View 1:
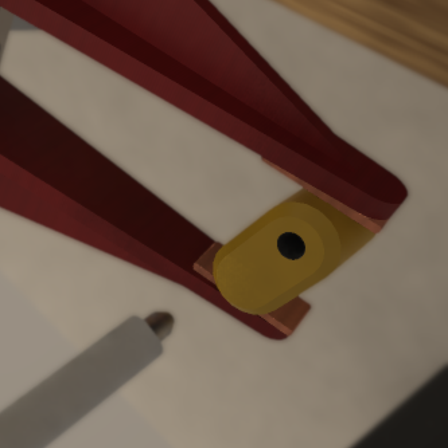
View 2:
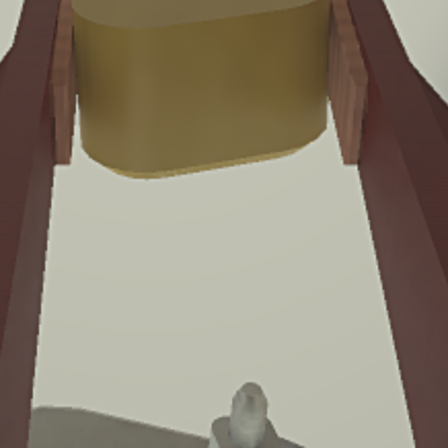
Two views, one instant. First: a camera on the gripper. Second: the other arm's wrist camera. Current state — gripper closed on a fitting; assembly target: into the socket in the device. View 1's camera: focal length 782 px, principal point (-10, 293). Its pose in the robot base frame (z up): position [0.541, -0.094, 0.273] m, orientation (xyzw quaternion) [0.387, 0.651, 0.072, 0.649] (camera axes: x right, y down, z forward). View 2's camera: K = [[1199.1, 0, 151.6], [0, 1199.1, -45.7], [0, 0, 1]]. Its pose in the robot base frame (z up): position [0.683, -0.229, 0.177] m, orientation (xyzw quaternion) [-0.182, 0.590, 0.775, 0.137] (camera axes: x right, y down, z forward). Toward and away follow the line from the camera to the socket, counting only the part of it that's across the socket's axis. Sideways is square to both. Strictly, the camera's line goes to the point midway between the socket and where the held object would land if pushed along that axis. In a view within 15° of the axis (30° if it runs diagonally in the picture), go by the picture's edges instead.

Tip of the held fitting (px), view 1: (168, 318)
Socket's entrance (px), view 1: (290, 246)
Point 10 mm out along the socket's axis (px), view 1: (257, 270)
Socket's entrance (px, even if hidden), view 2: (260, 135)
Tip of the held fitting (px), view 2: (251, 389)
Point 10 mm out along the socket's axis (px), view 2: (260, 222)
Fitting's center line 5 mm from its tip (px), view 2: (246, 427)
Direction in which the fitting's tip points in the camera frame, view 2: [0.07, -0.93, -0.35]
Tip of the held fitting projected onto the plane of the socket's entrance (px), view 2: (249, 146)
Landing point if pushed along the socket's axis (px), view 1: (275, 242)

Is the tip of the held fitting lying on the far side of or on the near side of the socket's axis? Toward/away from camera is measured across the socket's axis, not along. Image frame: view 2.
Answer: Near side

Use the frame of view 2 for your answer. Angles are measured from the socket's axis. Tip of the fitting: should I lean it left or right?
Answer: Left.

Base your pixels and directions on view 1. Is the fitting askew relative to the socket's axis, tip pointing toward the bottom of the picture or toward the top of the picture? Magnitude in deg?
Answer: Up, 2°

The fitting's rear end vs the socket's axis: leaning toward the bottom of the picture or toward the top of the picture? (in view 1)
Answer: Down
